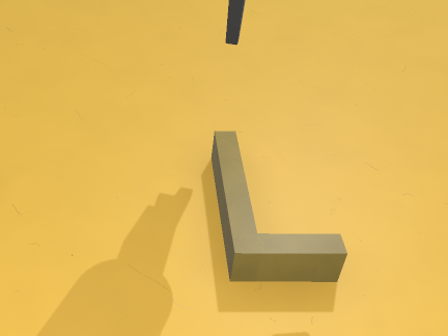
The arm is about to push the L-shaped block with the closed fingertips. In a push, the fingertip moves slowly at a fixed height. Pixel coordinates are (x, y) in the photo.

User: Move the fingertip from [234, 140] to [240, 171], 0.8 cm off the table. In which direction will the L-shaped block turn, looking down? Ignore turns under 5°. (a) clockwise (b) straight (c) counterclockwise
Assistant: b

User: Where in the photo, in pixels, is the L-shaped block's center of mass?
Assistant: [251, 215]

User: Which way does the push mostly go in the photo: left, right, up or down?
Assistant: down
